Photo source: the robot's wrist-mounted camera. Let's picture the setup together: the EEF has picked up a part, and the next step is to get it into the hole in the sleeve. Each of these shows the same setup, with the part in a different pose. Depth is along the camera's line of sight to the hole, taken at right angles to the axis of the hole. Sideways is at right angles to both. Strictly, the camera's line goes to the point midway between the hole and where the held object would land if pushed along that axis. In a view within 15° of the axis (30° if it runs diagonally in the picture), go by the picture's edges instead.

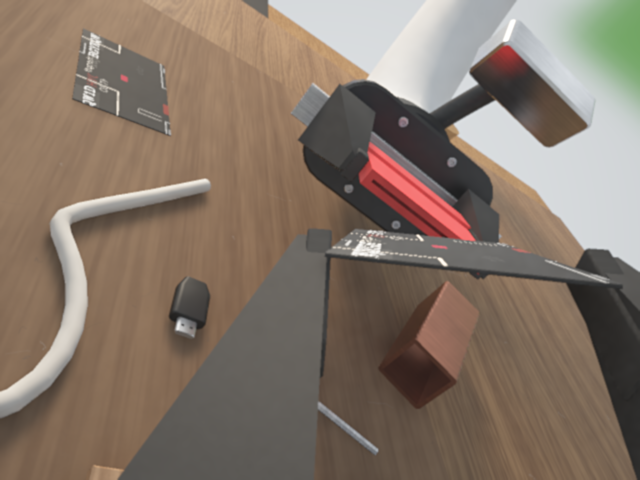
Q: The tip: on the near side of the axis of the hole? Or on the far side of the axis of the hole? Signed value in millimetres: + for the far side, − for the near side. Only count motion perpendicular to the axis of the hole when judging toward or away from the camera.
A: 2.4

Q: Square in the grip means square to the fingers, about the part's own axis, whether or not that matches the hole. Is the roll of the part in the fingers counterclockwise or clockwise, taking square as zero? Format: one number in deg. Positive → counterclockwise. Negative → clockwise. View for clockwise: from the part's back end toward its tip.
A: -1

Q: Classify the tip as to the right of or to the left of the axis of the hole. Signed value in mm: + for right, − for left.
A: -2.1

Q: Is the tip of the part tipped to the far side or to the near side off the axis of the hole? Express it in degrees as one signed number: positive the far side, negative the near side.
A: 18

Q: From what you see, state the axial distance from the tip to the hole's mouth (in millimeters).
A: 6.3 mm

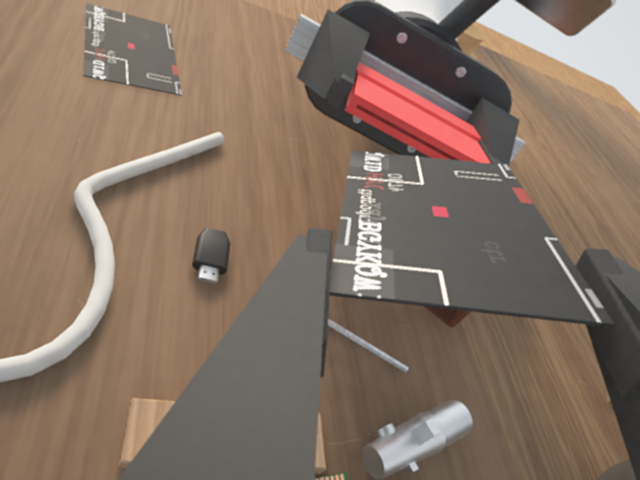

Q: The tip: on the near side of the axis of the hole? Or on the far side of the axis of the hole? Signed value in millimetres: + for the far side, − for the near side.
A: 3.3

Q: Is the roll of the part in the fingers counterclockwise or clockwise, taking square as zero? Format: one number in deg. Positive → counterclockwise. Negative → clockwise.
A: 0

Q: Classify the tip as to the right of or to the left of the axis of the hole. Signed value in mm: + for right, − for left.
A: 0.7

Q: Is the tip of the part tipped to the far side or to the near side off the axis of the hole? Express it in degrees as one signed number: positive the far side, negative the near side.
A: 0

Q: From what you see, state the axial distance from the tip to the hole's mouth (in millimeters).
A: 10.7 mm

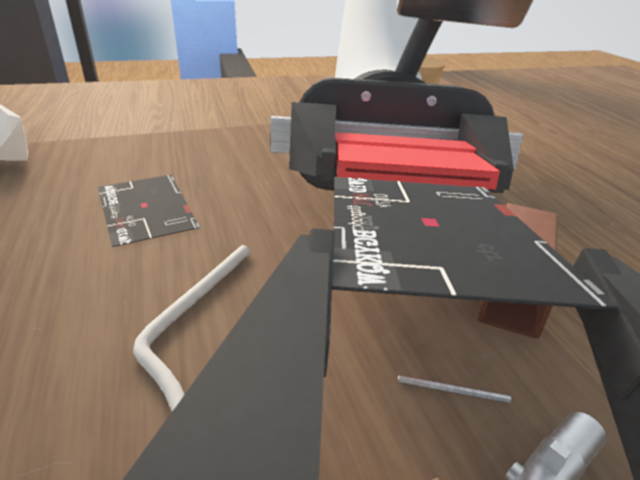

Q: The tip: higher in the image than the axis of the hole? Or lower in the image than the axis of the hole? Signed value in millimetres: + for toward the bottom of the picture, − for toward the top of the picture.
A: 1.3

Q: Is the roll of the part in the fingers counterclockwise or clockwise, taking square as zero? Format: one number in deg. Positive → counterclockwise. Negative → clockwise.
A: 0

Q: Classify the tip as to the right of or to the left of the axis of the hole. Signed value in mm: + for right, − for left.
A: -4.3

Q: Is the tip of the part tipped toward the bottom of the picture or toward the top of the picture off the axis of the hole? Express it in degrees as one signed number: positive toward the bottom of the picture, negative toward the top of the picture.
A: 0

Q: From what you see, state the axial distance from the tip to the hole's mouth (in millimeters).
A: 7.9 mm

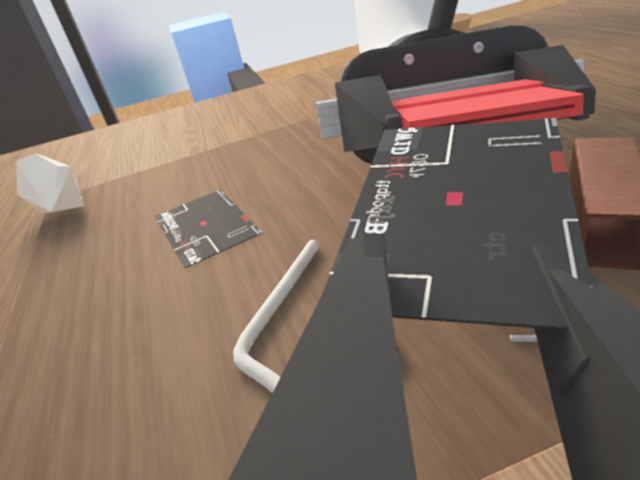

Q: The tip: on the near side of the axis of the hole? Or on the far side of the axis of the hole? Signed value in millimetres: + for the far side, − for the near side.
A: -11.4

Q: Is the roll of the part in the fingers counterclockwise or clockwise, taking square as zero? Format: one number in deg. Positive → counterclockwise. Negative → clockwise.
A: 15

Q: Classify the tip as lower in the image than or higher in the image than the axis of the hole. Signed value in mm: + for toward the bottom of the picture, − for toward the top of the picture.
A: 6.2

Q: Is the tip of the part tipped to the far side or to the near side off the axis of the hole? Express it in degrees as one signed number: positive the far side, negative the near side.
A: 6

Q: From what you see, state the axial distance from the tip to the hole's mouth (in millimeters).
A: 10.9 mm

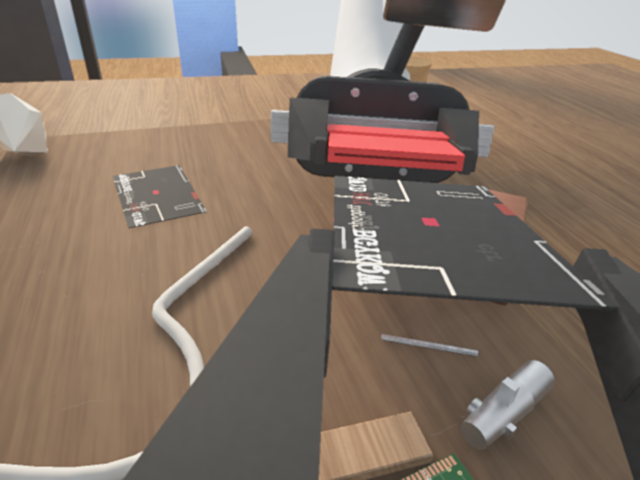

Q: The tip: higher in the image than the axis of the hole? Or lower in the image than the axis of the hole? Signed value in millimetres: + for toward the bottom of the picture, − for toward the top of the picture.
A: 0.0

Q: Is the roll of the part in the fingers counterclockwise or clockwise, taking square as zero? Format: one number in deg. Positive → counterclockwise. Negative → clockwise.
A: 0

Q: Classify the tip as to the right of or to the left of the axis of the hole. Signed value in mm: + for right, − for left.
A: 0.0

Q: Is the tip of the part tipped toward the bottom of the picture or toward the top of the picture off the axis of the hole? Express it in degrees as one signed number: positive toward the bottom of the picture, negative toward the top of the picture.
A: 0

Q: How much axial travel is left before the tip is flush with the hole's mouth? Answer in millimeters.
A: Unclear when looking along the axis: roughly 32 to 54 mm. A look from the side would settle it.

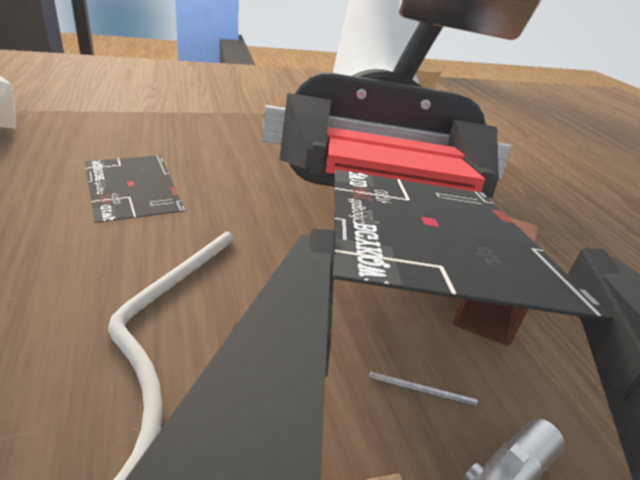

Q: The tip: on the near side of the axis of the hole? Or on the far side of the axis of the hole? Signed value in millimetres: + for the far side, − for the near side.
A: 0.0

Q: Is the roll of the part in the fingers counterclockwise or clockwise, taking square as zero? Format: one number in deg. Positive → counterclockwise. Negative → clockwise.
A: -5

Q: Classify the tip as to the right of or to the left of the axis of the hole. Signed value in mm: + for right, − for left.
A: 0.0

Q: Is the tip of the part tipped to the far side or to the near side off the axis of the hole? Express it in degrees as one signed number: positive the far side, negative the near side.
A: 0

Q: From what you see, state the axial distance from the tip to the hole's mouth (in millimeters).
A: 10.0 mm

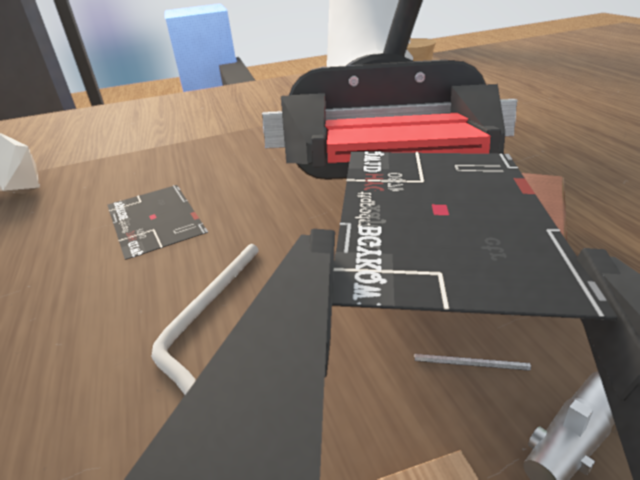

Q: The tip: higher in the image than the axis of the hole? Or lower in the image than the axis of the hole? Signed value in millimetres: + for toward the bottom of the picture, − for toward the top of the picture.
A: -0.7

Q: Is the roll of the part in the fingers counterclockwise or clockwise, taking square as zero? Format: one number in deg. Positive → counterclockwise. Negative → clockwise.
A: 5

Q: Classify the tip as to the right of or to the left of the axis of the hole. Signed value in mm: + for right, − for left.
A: 5.4

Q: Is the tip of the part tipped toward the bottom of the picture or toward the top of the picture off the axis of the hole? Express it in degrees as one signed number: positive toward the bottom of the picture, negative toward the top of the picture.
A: -9

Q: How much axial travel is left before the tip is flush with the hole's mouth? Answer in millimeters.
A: Unclear when looking along the axis: roughly 4 to 23 mm. A look from the side would settle it.

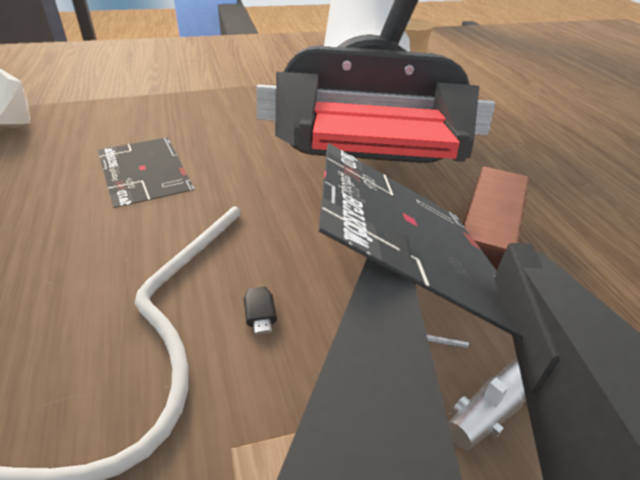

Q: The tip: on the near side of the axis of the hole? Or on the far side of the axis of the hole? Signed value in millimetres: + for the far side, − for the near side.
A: 4.8

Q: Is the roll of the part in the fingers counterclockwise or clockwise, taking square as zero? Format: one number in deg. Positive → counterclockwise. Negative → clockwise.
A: -26

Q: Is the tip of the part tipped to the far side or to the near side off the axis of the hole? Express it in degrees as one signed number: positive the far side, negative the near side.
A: 5

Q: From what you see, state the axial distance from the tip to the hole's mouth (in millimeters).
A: 29.9 mm
